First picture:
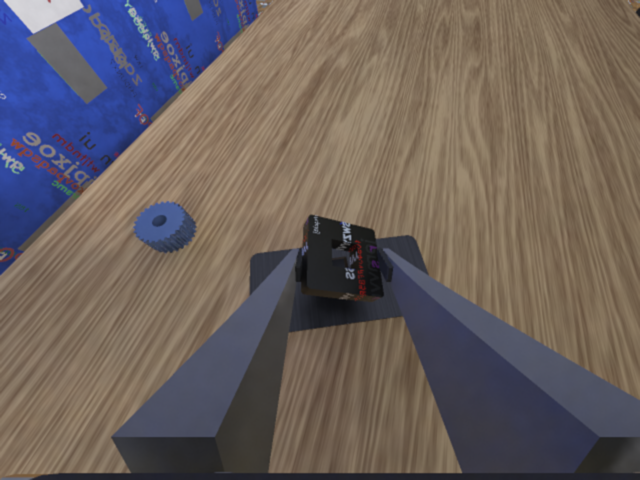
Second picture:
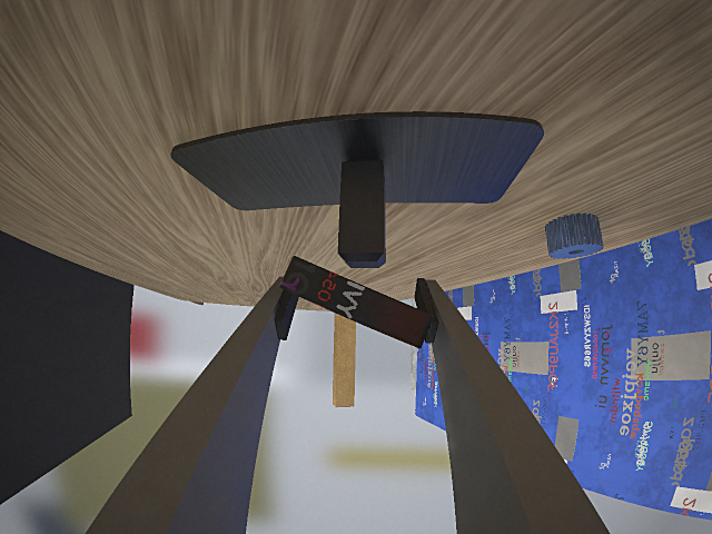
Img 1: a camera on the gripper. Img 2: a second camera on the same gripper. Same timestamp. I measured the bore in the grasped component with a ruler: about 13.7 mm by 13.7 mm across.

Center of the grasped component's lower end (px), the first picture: (337, 261)
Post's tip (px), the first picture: (336, 267)
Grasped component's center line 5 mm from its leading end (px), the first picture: (342, 257)
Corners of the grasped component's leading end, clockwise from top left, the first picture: (303, 223), (366, 237), (374, 302), (300, 294)
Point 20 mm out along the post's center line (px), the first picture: (339, 250)
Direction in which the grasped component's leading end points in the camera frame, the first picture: [-0.38, 0.46, 0.80]
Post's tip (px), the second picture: (363, 264)
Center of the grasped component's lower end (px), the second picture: (362, 291)
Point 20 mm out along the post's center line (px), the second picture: (361, 333)
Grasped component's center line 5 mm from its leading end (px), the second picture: (355, 307)
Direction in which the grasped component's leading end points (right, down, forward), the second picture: [0.40, -0.91, 0.14]
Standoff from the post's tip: 7.8 mm
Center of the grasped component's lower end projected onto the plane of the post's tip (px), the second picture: (363, 264)
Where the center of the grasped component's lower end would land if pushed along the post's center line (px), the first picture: (336, 267)

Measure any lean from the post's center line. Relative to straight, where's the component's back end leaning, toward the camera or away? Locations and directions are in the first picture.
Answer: It's leaning away from the camera.

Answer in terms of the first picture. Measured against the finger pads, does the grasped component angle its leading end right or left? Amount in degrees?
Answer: Left, 22 deg

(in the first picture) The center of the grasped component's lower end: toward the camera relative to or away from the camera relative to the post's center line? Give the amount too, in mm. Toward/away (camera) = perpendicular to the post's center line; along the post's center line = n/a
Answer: Toward, 0.2 mm

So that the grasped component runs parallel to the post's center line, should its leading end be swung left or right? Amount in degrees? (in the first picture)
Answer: Right, 21 deg

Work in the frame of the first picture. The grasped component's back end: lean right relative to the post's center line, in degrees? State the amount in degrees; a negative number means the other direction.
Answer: 21

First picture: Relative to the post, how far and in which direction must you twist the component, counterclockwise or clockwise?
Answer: Twist it 8° counterclockwise.
